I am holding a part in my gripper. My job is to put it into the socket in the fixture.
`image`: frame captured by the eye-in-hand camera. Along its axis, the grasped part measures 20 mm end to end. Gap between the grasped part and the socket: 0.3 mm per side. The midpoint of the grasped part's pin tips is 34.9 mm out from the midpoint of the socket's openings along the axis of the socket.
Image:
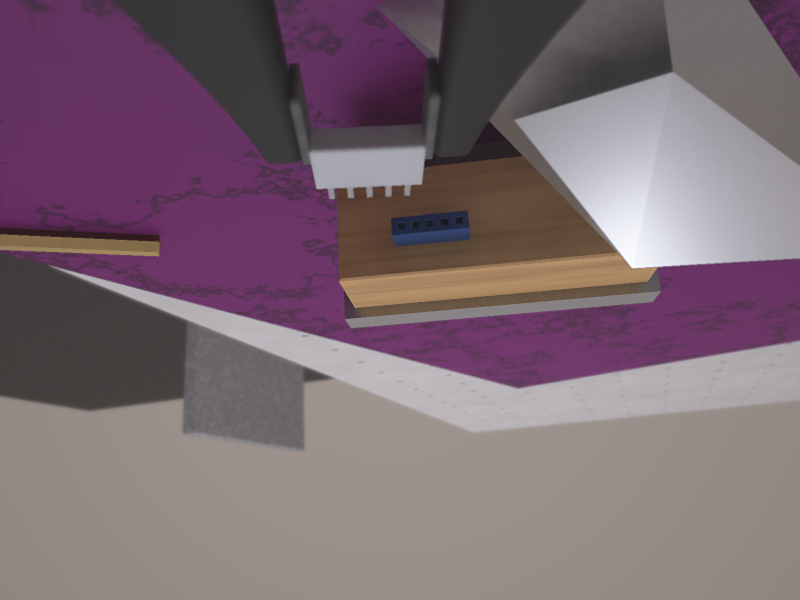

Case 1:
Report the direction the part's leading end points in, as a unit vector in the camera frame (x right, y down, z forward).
[-0.01, 0.32, 0.95]
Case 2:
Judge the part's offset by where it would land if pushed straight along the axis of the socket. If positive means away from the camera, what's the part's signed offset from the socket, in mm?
-7.1 mm
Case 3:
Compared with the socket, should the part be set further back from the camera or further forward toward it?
Further back
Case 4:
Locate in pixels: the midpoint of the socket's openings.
x=429, y=222
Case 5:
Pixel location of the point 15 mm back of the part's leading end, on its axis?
x=367, y=153
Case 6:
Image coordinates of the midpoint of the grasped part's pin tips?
x=369, y=194
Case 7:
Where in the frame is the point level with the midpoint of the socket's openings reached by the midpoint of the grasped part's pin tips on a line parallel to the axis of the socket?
x=392, y=260
